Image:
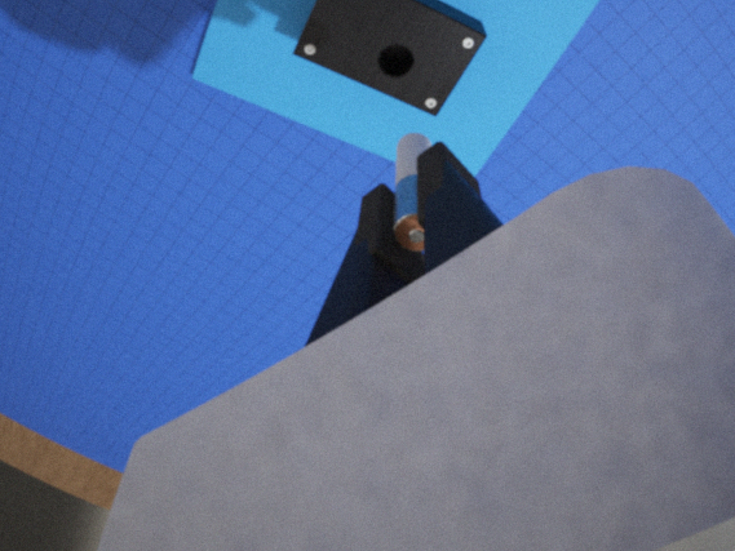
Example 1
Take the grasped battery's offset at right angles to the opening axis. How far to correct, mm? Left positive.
6.1 mm
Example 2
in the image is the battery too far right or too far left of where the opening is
too far right
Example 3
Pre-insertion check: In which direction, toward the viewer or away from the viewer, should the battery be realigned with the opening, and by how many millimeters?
Toward the viewer, 3.0 mm
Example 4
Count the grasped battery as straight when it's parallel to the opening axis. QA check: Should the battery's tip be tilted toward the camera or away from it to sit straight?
The tip should be tilted 8° toward the camera.
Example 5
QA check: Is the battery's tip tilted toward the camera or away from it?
The tip is tilted 8° away from the camera.
